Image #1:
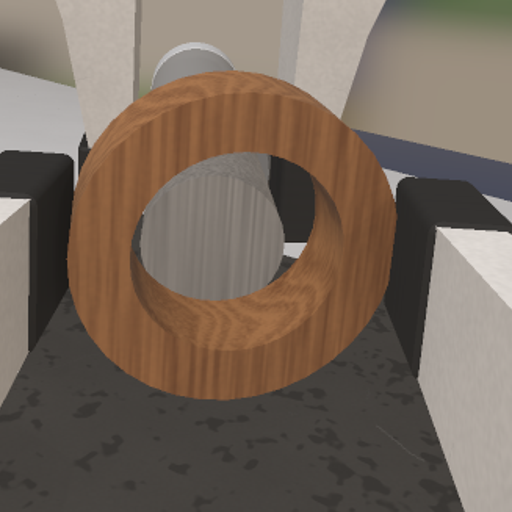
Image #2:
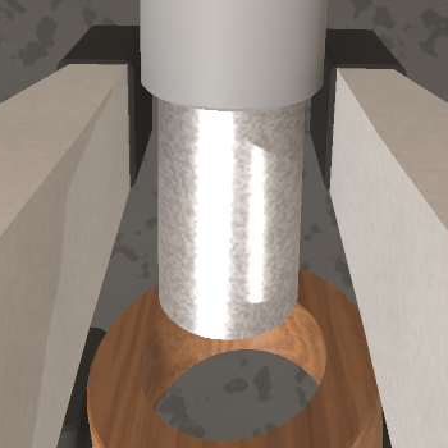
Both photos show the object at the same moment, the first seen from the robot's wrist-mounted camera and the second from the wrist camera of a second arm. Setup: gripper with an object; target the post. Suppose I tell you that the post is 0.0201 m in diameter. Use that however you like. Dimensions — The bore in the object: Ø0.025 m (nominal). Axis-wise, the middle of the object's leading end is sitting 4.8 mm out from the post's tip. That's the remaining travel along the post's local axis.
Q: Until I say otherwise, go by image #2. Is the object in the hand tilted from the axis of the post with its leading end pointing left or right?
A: Left
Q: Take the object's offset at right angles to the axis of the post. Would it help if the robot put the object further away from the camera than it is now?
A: Yes
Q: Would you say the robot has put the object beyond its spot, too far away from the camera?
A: No
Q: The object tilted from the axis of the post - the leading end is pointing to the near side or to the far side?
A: Near side
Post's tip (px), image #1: [212, 244]
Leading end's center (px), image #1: [223, 214]
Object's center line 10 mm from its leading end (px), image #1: [237, 249]
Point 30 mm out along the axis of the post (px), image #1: [227, 375]
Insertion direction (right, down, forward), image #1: [-0.08, -0.22, 0.97]
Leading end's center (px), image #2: [233, 351]
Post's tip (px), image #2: [228, 287]
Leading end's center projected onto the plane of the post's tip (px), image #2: [233, 319]
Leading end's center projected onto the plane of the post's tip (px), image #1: [221, 201]
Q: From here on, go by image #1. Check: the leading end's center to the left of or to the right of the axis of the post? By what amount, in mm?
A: Right, 1.9 mm
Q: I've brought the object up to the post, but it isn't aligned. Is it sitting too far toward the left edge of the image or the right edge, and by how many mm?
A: The right edge, 1.9 mm
